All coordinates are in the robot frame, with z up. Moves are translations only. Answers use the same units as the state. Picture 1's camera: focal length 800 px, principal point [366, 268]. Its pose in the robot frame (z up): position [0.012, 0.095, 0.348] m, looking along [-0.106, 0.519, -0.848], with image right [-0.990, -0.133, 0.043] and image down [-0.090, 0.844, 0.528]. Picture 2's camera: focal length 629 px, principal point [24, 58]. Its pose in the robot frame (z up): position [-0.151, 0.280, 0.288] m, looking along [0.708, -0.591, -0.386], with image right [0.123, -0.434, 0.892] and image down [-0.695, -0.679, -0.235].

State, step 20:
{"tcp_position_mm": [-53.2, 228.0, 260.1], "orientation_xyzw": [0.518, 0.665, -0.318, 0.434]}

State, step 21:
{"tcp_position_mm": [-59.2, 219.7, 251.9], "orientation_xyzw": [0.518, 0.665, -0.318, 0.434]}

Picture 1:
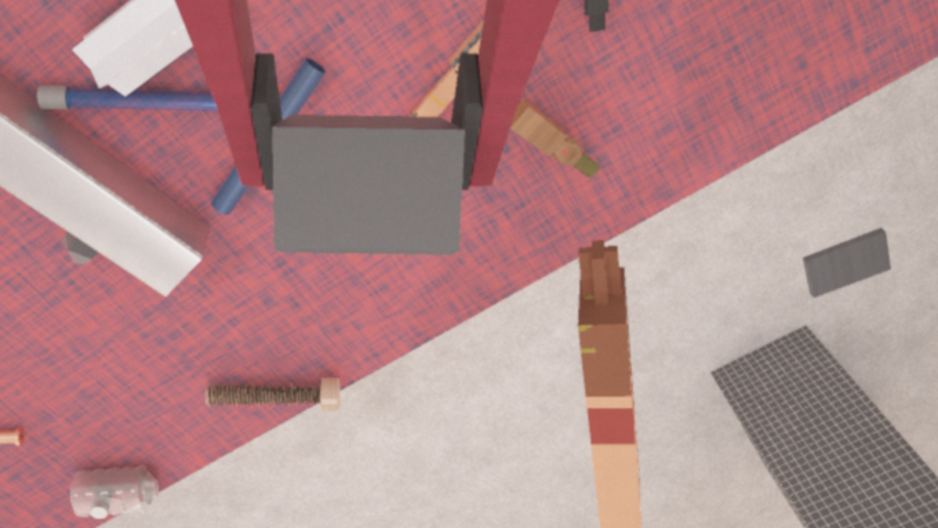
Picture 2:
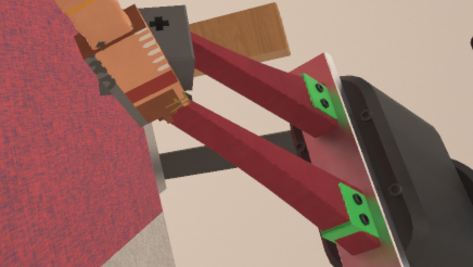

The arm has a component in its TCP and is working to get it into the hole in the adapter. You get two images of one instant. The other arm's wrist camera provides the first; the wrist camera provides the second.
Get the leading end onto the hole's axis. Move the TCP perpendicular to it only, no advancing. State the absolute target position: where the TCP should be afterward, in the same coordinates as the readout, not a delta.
[-23.0, 223.5, 251.8]

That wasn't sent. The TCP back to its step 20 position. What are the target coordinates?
[-53.2, 228.0, 260.1]

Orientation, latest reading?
[0.518, 0.665, -0.318, 0.434]
